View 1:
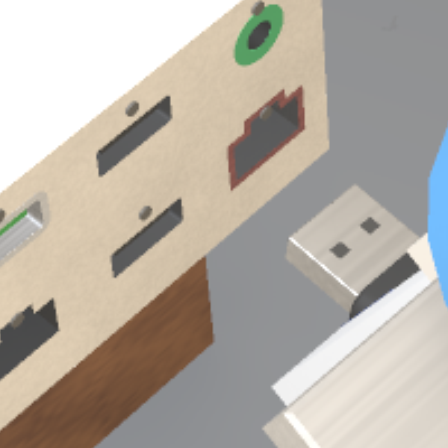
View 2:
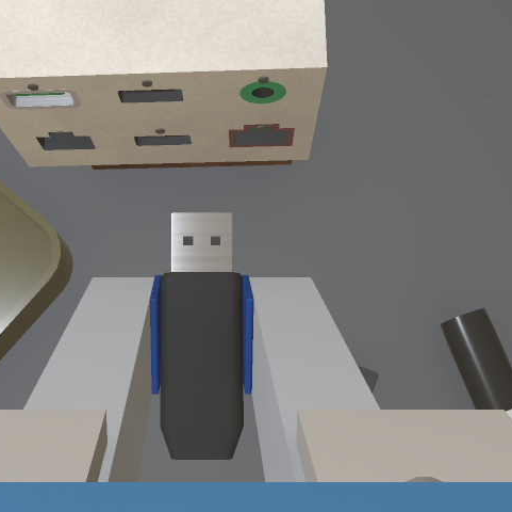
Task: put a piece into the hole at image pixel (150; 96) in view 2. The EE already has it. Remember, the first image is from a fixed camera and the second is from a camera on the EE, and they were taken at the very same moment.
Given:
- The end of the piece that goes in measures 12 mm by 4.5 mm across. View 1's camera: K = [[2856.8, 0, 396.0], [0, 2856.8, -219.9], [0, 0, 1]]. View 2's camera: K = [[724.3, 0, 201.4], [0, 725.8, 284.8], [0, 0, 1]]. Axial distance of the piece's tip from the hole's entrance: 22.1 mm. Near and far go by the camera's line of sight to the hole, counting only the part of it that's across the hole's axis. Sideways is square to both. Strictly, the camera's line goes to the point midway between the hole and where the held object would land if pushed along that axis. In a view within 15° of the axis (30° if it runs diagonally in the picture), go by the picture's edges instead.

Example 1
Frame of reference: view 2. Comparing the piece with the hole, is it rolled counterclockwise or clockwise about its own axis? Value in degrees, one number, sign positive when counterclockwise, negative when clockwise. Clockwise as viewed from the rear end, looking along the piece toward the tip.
-4
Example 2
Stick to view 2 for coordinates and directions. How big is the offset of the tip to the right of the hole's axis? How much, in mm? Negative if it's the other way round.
10.2
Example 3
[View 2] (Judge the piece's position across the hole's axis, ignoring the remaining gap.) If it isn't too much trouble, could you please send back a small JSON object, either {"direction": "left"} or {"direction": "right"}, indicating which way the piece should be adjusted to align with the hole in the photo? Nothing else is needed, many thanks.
{"direction": "left"}
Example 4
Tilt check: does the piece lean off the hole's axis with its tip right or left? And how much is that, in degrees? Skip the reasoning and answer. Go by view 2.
0°
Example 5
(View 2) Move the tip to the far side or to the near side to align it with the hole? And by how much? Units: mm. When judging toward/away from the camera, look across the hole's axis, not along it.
near side, 6.1 mm
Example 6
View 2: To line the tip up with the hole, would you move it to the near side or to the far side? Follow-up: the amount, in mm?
near side, 6.1 mm
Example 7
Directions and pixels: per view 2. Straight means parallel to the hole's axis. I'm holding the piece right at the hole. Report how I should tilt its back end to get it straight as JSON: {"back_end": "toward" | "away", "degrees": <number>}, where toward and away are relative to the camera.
{"back_end": "toward", "degrees": 7}
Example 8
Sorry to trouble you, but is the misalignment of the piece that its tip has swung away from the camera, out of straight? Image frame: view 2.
No
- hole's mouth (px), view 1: (134, 135)
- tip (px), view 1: (319, 220)
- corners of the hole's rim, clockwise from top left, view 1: (95, 152), (169, 93), (172, 119), (99, 178)
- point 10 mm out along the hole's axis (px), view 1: (191, 178)
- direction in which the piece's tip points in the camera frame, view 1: [-0.73, -0.54, 0.42]
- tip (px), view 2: (201, 214)
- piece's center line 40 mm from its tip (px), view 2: (201, 420)
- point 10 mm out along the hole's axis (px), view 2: (150, 143)
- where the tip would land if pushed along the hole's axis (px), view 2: (201, 111)
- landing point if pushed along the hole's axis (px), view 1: (193, 126)
